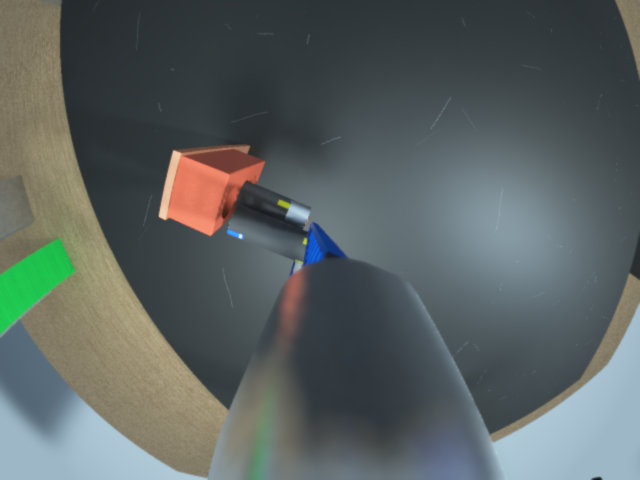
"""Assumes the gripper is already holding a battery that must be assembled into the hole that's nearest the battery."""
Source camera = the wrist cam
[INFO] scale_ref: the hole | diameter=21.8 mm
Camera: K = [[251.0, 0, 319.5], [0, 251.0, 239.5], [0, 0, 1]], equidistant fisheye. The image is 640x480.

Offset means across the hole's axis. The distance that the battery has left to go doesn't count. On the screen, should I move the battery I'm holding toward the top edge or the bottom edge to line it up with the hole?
top
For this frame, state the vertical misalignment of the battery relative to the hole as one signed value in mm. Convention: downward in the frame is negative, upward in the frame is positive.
-9 mm
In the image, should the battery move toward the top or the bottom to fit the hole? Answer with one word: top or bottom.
top
